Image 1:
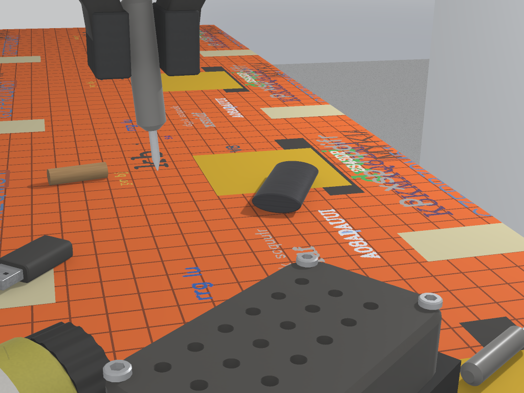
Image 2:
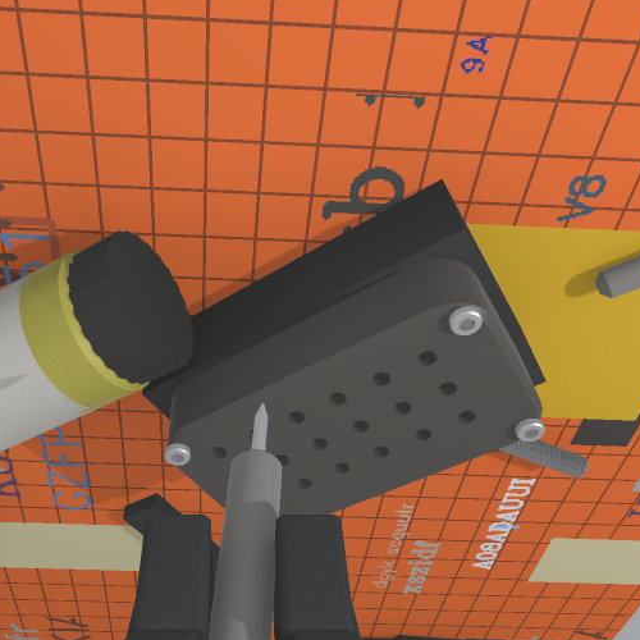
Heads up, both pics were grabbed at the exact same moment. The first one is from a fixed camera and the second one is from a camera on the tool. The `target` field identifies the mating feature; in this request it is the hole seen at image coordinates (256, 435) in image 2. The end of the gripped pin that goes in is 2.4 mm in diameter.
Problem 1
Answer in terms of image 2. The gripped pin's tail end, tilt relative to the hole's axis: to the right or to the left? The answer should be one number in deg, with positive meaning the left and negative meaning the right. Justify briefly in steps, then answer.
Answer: Tip at (262, 403)
30 mm back along its center line: (248, 547)
If it were straight, that would be at (267, 547)
The difference has a component of 18.5 px to the left
At about 6.73 px/mm, that's 18.5 / 6.73 = 2.7 mm
Its tail end leans asin(2.7 / 30) = 5° that way, so its tip points to the right
So: 5
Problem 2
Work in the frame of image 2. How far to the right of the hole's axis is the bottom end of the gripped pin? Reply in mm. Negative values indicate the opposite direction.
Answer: 1.5
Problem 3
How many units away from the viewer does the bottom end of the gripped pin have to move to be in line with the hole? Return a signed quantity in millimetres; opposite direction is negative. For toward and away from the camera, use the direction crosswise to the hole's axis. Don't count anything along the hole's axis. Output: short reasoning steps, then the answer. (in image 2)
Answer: Image 2: tip at (262, 403), hole at (256, 435)
Image 1: tip at (157, 170), hole at (195, 346)
Let g be the gap along the axis, d the offset away from image 2's camera, and s the offset to the right in image 2
s ≈ 1.5 mm
In image 2 it looks -5.7 mm out along the axis: 0.74 g + 0.67 d = -5.7
In image 1 it looks 50.7 mm out along the axis: 0.85 g - 0.51 d + 0.14 s = 50.7
Solving: g = 32.7 mm, d = -44.6 mm
So: 44.6
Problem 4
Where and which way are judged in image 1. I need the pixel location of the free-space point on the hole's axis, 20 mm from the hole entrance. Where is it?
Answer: (194, 276)
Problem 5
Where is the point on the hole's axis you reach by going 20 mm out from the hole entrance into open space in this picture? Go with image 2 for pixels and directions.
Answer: (257, 498)
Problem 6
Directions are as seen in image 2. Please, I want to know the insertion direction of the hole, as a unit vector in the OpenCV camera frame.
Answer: [0.00, -0.66, 0.75]
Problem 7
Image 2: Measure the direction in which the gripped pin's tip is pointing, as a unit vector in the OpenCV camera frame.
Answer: [0.09, -0.66, 0.74]
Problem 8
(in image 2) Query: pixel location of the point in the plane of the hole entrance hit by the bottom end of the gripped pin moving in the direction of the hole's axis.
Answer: (259, 295)
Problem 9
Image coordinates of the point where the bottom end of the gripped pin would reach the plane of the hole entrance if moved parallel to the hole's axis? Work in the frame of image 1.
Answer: (160, 271)
